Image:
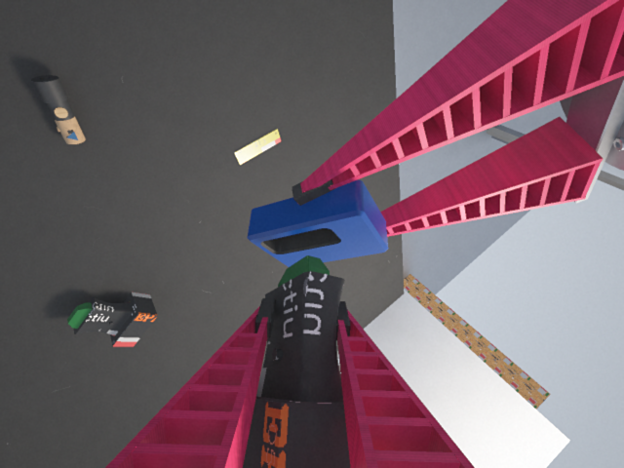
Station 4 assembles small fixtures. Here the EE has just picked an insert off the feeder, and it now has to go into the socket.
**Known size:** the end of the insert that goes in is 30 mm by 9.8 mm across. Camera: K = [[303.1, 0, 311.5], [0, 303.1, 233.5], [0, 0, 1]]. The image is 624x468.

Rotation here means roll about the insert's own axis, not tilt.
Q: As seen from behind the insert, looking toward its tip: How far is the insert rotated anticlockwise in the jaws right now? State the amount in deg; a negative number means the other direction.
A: -28
